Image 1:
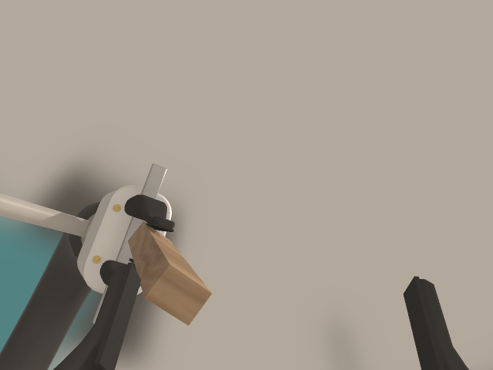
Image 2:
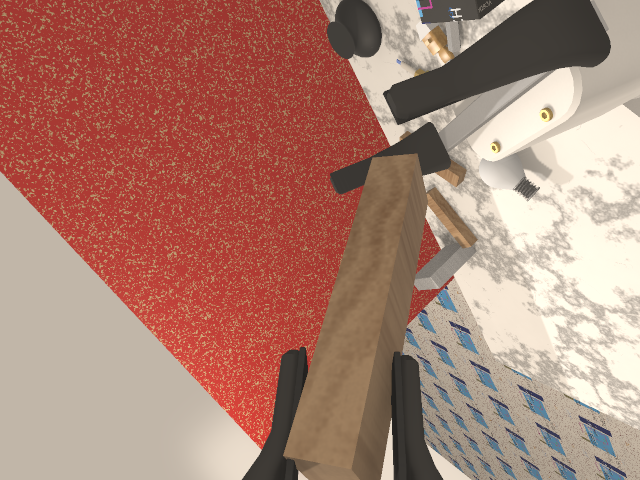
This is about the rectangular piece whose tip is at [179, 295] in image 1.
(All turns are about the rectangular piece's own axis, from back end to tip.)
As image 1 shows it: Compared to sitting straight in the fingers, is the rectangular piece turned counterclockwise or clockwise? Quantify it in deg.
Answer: Clockwise, 17.1 degrees
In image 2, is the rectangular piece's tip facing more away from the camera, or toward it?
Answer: Away
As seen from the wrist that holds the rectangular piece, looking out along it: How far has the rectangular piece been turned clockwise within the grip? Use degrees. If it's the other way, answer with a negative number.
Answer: -17.1
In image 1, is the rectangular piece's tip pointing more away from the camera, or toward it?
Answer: Toward
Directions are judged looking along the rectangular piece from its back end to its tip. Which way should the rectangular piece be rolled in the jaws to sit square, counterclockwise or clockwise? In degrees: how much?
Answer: Clockwise, 17.1 degrees
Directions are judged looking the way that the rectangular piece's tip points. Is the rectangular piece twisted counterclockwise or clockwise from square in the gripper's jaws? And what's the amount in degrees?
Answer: Counterclockwise, 17.1 degrees
